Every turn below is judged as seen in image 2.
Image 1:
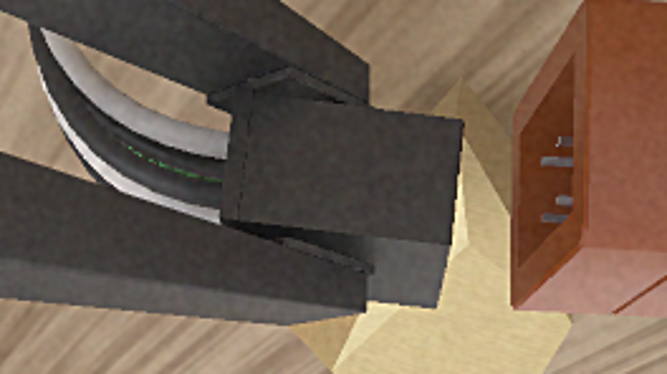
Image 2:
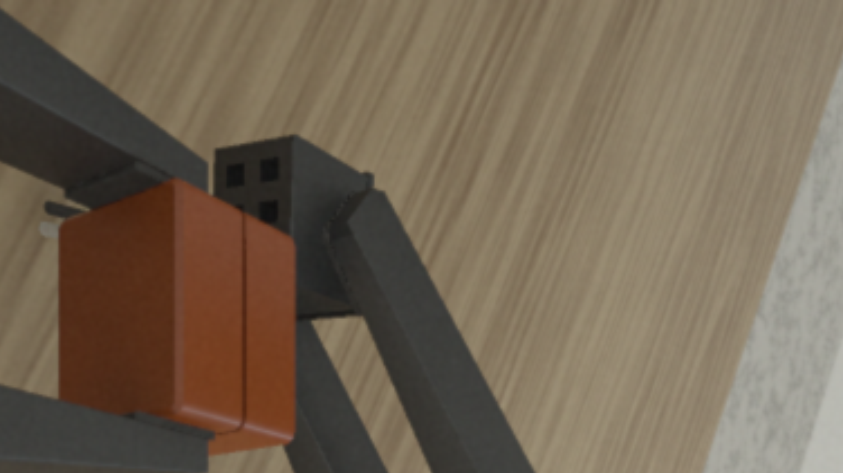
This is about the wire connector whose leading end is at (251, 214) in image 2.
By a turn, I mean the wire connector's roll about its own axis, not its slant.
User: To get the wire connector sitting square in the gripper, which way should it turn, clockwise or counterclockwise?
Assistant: counterclockwise
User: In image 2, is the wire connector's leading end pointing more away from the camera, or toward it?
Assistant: toward
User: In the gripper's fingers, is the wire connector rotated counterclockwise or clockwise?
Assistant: clockwise
